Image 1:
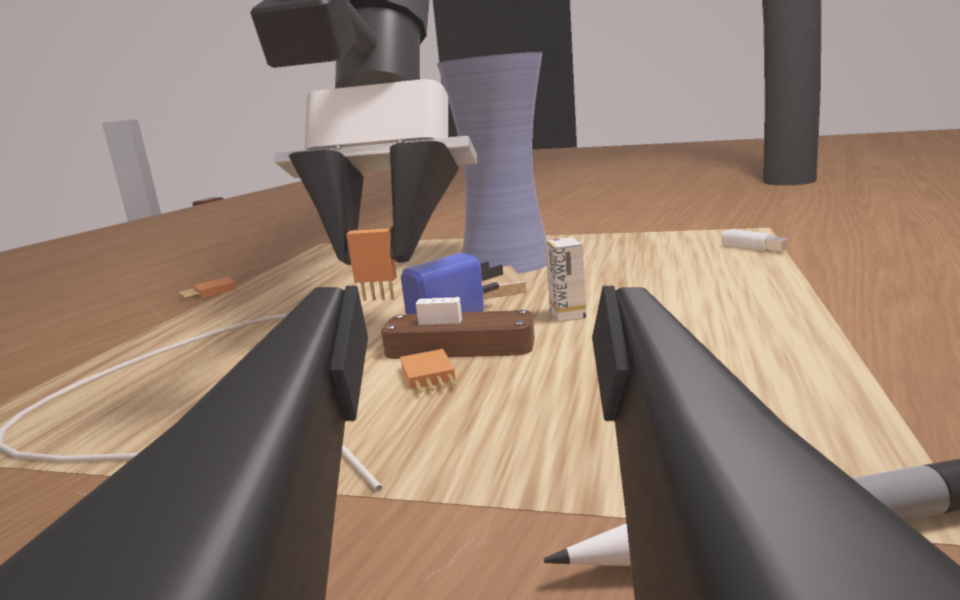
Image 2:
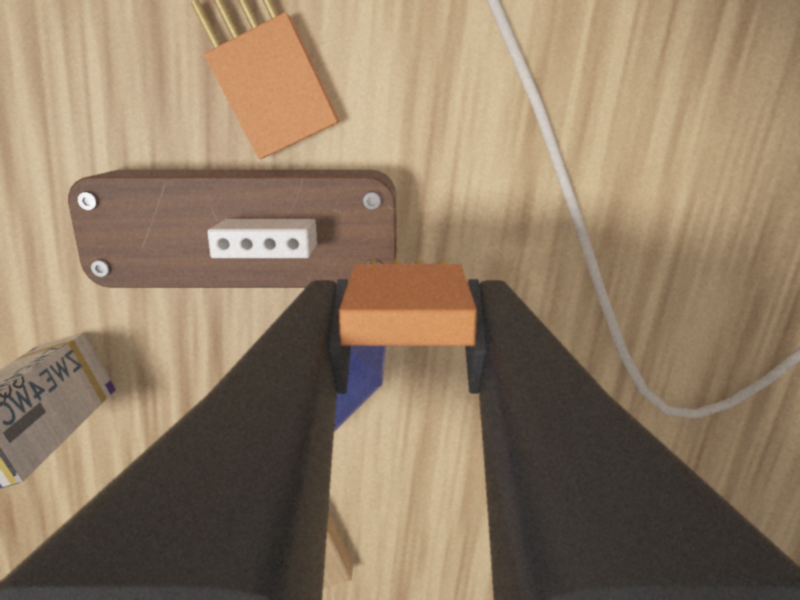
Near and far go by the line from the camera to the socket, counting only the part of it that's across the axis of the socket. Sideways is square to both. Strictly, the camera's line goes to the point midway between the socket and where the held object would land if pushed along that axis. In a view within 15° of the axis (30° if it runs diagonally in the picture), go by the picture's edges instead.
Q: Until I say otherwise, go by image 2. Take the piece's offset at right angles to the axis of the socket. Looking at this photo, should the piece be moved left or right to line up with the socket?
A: It should be moved left.
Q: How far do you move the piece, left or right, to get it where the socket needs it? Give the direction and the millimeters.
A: 31.0 mm left
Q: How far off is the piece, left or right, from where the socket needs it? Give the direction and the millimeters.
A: 31.0 mm right
